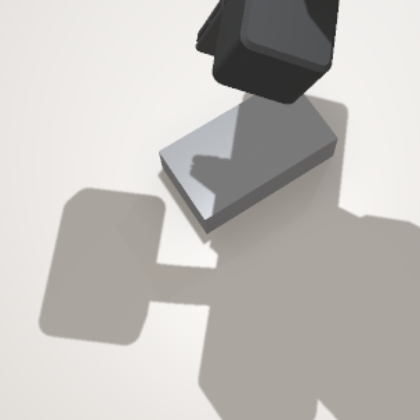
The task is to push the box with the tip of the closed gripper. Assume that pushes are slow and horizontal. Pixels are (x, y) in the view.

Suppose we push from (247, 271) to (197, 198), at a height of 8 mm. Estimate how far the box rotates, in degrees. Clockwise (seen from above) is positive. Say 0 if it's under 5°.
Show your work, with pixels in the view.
In the view, it goes mostly up.
The center of mass is at (248, 153). Projected to the push's height, it's at (248, 158).
The push's line passes left of the center of mass.
Pushing up, left of the center of mass, turns it clockwise.
Answer: 22
